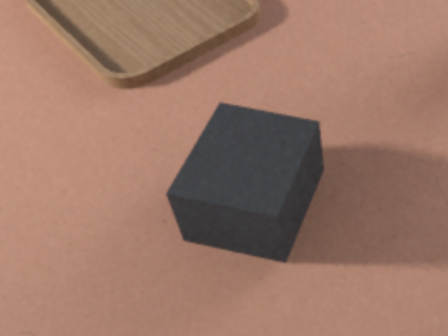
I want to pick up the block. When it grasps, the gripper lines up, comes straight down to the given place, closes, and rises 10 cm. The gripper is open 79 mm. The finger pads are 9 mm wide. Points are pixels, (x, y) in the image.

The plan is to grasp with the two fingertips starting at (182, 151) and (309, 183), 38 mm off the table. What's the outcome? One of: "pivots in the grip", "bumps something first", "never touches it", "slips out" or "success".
success
